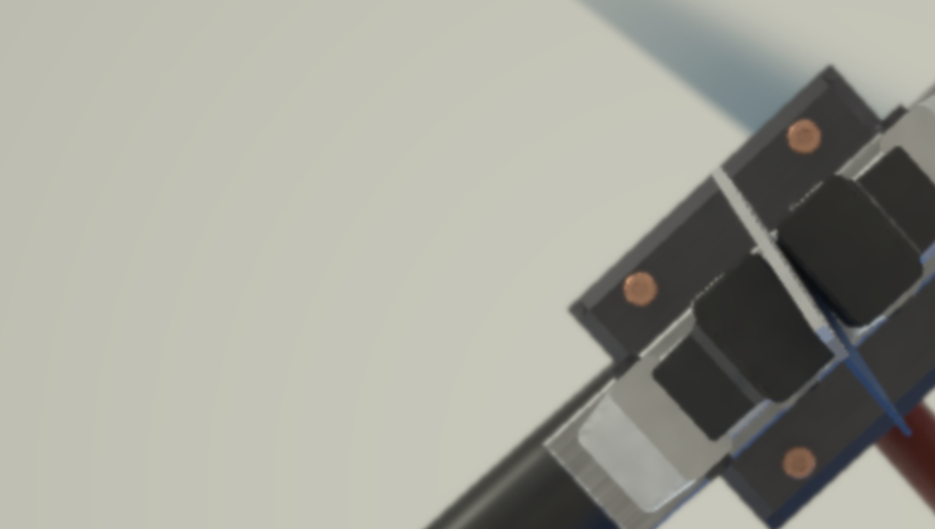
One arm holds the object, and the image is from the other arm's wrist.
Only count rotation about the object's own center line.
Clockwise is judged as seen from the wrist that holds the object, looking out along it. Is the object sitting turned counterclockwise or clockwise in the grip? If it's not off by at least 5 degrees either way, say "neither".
counterclockwise
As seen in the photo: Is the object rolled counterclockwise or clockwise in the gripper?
clockwise
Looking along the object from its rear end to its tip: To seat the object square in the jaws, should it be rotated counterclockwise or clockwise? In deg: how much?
8 degrees clockwise
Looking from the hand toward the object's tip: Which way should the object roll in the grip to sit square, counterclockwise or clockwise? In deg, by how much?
8 degrees clockwise
